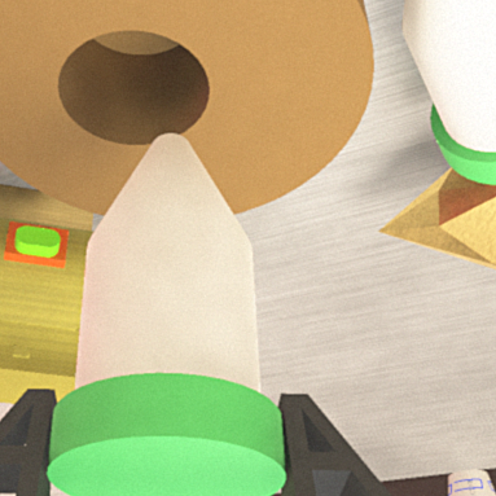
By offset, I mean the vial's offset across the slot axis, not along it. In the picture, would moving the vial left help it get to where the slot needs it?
Yes

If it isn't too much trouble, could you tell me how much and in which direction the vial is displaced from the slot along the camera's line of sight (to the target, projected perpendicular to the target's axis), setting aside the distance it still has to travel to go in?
2 mm away from the camera
